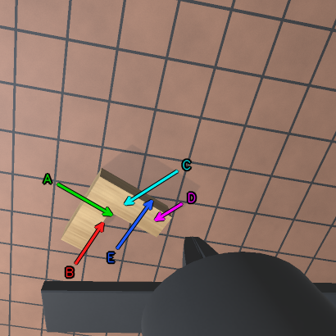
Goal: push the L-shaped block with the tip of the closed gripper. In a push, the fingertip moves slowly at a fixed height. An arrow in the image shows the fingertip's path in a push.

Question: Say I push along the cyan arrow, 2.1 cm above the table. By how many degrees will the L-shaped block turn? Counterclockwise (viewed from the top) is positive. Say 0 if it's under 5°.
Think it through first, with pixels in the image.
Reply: The push goes from (176, 171) to (125, 203).
In the image, it goes mostly left.
The center of mass is at (111, 209).
The push's line passes through the center of mass.
Pushing left, through the center of mass, slides it with almost no turn.
Answer: 0
